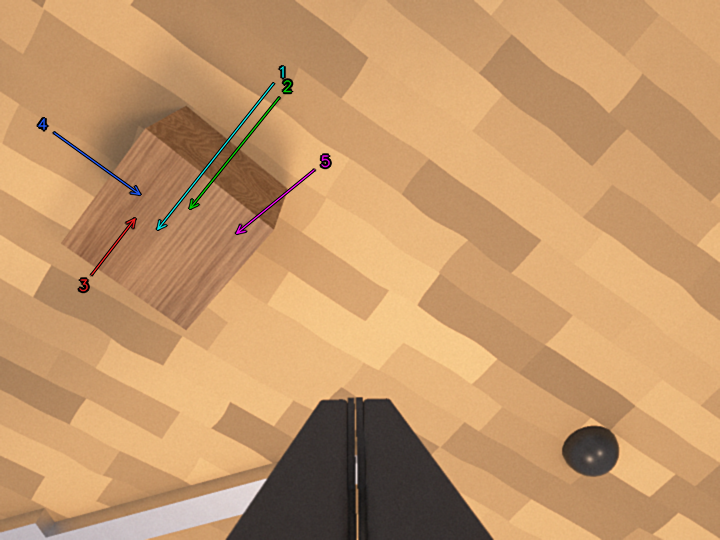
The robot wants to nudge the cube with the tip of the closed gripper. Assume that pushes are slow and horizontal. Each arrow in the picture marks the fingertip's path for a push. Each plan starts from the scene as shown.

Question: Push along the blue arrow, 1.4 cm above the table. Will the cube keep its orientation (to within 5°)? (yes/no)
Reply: no

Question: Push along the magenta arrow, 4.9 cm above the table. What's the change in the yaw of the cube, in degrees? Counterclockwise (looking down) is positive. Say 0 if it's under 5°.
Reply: -23

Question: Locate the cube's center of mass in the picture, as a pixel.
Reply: (186, 213)

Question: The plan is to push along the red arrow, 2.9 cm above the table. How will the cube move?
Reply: It slides, and turns clockwise by about 25° (seen from above).
